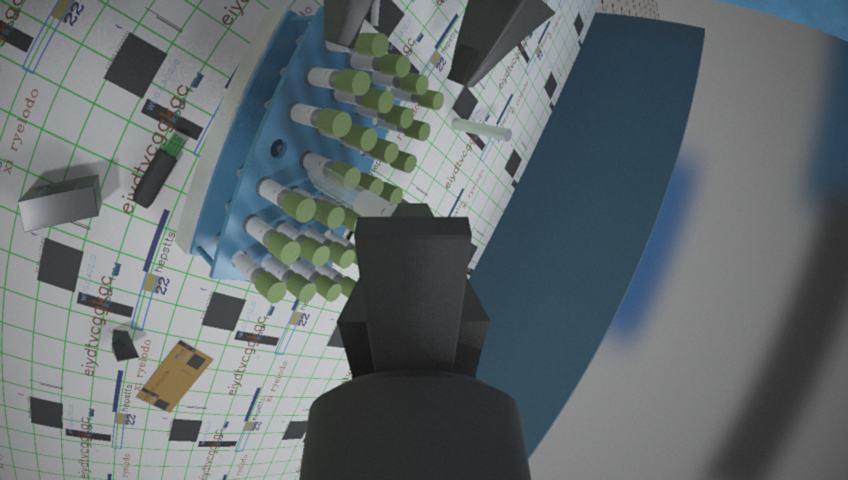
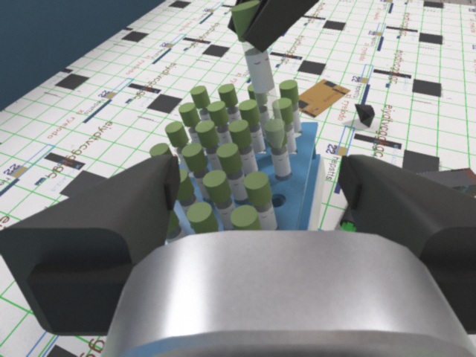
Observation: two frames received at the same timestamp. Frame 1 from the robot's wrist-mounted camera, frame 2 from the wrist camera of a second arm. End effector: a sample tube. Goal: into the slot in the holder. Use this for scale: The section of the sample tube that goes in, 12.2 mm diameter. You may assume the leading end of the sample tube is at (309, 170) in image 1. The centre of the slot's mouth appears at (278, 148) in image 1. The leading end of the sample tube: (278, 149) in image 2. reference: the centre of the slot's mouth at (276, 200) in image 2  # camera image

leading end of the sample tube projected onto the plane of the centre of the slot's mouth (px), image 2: (287, 196)
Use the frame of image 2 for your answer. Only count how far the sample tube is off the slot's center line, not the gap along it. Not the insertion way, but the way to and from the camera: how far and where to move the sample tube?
2.1 mm closer to the camera
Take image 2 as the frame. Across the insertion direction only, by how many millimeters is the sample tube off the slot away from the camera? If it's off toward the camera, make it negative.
+2.1 mm
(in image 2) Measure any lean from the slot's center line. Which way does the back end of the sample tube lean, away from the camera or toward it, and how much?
Away from the camera, 5 degrees.
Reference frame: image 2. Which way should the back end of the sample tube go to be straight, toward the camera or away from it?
Toward the camera, by 5°.
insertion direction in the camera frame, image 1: [-0.80, -0.39, 0.46]
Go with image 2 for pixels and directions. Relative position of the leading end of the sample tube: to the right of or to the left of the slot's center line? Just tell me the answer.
right
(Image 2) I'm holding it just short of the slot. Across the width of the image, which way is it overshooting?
To the right.
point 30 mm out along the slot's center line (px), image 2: (270, 170)
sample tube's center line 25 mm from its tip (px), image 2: (270, 115)
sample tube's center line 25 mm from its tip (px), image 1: (338, 187)
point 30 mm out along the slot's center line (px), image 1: (305, 159)
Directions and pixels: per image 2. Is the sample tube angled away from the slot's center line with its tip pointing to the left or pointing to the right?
right
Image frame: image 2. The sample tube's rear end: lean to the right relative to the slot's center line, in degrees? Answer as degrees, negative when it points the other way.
-2
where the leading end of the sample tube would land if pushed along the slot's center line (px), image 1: (268, 152)
